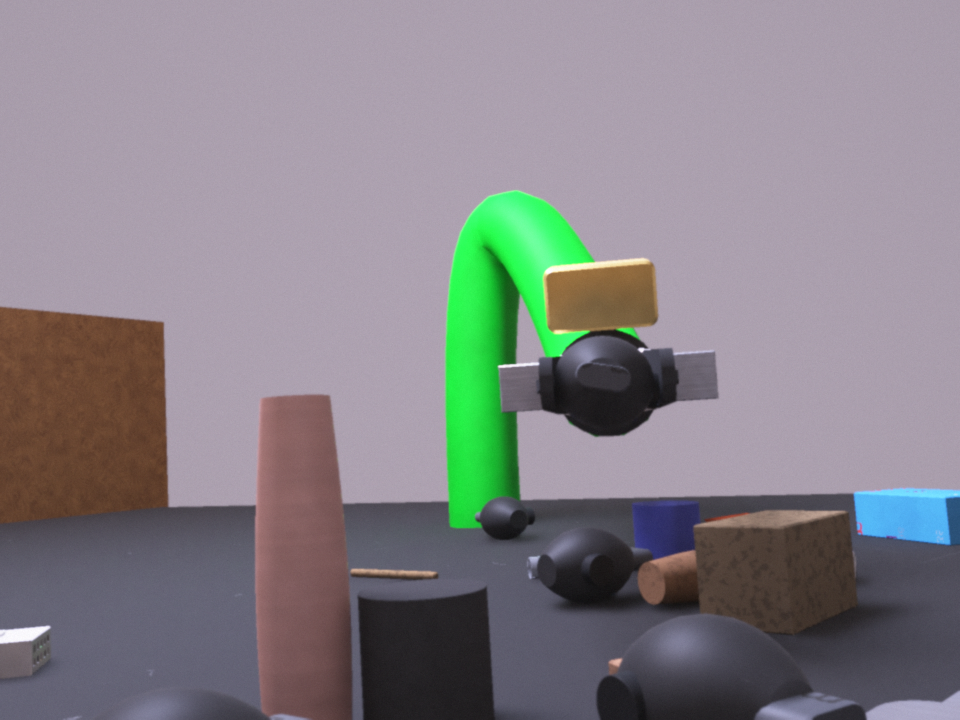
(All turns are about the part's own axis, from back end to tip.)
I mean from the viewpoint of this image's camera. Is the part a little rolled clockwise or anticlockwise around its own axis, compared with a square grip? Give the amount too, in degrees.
12.7° clockwise
